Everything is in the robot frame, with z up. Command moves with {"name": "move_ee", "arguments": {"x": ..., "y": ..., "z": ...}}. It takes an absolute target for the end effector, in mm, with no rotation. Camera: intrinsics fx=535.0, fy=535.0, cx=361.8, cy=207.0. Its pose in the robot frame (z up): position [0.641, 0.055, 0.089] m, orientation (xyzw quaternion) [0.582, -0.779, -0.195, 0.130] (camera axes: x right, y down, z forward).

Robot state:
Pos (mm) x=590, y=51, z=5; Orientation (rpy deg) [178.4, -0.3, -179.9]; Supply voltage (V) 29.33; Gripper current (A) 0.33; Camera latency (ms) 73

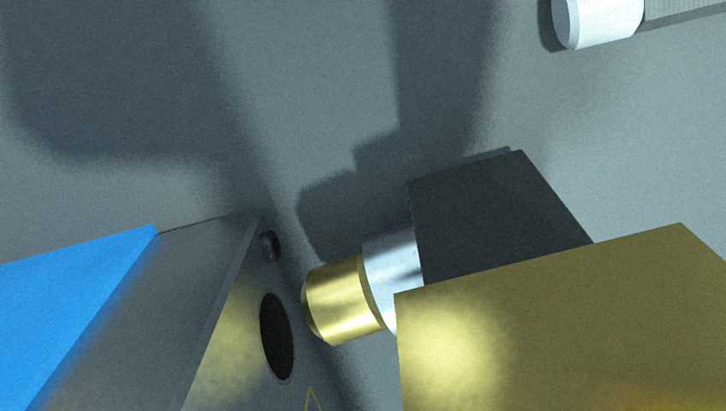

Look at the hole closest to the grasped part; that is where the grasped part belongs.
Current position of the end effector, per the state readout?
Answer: x=590, y=51, z=5

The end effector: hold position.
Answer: {"name": "move_ee", "arguments": {"x": 590, "y": 51, "z": 5}}
